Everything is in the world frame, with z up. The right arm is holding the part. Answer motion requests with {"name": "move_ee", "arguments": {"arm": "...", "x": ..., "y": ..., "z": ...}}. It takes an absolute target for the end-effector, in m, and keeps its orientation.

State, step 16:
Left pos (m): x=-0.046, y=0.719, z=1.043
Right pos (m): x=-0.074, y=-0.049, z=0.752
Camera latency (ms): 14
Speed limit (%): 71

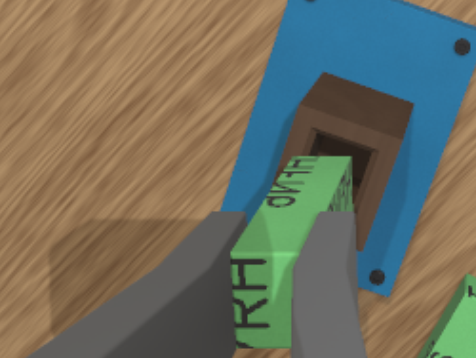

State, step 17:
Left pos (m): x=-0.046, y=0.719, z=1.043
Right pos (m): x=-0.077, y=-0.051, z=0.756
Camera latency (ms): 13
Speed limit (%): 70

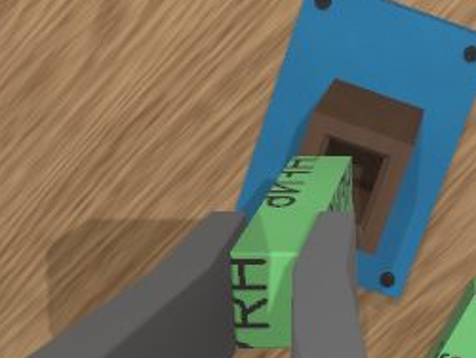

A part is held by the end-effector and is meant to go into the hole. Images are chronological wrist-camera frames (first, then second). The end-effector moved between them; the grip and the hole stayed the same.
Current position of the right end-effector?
x=-0.077, y=-0.051, z=0.756

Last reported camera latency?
13 ms
